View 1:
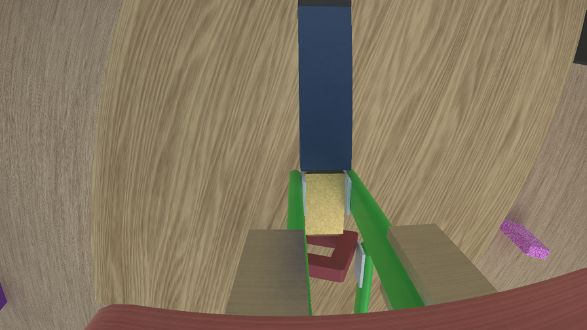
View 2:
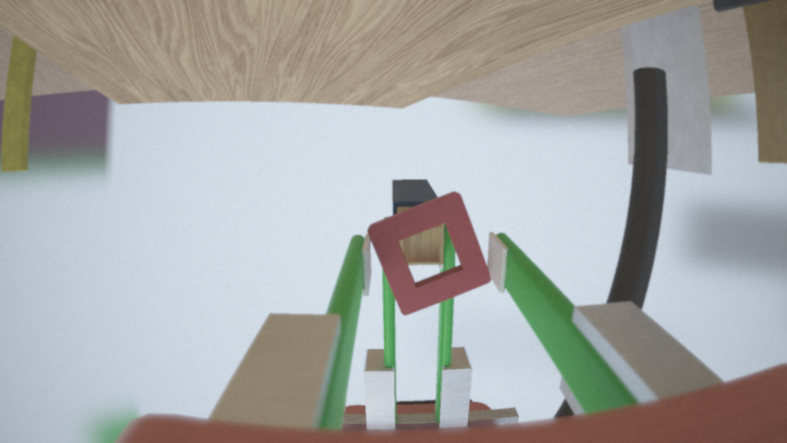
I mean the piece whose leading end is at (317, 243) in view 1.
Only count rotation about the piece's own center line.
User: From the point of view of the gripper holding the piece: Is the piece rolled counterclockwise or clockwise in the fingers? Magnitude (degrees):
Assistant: Counterclockwise, 21 deg
